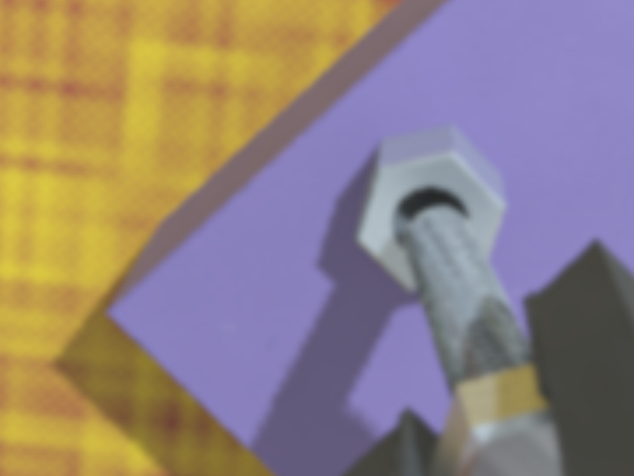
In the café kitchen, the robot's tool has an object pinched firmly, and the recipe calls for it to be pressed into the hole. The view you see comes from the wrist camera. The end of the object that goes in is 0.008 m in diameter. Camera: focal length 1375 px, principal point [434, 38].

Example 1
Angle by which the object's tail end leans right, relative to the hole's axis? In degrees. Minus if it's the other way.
8

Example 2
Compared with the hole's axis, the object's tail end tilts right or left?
right

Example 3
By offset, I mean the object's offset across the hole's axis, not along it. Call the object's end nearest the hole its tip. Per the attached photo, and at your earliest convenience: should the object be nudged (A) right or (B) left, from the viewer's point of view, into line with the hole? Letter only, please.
B

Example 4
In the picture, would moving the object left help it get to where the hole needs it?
Yes

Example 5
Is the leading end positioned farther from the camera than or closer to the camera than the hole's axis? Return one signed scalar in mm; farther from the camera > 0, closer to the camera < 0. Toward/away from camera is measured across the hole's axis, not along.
0.4
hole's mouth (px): [430, 223]
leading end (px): [438, 241]
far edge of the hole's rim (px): [430, 261]
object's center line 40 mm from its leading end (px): [506, 410]
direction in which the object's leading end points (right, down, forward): [-0.13, -0.20, 0.97]
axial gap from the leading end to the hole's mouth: 4.5 mm
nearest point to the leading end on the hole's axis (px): [430, 237]
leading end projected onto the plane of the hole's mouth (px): [438, 227]
